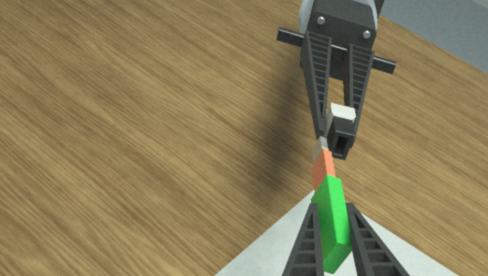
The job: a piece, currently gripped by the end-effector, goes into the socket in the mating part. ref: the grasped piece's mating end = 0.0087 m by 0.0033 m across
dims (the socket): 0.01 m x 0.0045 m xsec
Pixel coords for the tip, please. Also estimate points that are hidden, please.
(318, 144)
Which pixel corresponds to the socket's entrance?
(340, 146)
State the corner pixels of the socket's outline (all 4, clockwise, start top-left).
(339, 136), (348, 138), (341, 155), (333, 153)
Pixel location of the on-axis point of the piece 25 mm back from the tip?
(323, 174)
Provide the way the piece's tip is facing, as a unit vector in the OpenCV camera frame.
[-0.09, -0.65, 0.75]
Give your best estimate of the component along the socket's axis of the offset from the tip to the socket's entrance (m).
0.002
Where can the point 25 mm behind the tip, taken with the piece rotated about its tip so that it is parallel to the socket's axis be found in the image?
(320, 174)
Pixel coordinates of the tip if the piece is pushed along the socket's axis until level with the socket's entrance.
(318, 142)
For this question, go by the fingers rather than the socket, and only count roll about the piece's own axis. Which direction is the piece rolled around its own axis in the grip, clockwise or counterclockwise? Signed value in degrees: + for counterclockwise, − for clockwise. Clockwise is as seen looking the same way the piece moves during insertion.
-27
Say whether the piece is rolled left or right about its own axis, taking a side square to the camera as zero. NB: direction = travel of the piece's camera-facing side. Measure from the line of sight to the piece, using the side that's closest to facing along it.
right
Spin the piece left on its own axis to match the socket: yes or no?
yes
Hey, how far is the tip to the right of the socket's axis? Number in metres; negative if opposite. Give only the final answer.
-0.010
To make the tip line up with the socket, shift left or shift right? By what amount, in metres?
0.010 m right
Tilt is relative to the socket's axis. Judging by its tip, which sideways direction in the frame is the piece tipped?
Left
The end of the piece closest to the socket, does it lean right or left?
It leans left.
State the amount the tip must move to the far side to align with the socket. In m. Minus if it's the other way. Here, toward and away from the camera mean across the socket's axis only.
0.003
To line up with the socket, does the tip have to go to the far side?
yes
